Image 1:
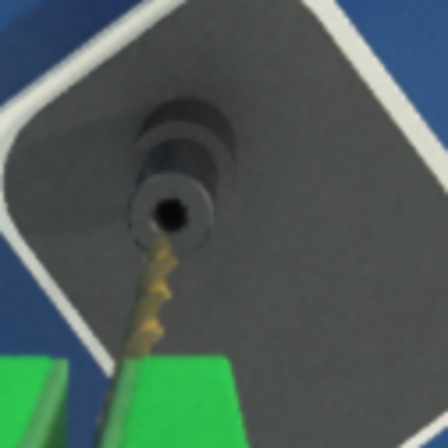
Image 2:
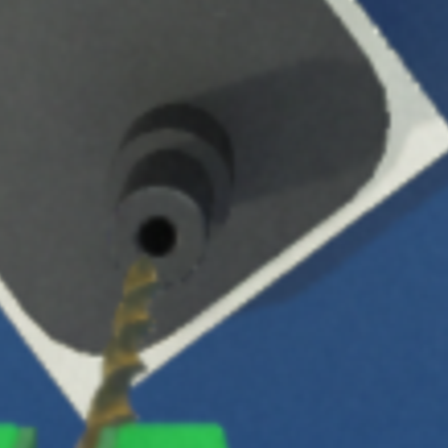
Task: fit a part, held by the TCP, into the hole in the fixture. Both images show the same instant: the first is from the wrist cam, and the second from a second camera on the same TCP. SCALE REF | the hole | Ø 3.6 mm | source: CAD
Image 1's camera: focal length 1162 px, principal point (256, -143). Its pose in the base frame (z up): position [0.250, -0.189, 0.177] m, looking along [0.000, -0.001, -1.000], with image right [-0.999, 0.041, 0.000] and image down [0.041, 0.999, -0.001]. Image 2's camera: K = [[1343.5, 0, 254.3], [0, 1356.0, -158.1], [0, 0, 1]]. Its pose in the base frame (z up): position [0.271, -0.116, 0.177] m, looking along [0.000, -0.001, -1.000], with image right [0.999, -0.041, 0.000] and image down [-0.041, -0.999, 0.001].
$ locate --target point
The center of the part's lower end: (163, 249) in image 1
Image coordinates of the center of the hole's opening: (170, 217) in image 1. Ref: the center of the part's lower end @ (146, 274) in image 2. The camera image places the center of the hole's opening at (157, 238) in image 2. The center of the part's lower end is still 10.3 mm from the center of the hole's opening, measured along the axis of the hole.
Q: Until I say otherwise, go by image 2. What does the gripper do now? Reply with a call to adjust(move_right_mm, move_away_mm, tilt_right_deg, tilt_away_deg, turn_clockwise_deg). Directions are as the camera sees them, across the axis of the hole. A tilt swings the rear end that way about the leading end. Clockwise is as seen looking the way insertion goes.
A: adjust(0.1, 0.0, 0, 0, 0)
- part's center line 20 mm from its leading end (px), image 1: (143, 332)
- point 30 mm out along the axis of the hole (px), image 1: (142, 331)
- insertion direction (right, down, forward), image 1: [0.00, 0.00, 1.00]
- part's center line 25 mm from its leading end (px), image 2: (116, 397)
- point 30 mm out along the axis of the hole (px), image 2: (126, 365)
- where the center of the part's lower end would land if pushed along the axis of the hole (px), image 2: (155, 238)
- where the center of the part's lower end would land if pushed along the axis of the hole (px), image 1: (171, 217)
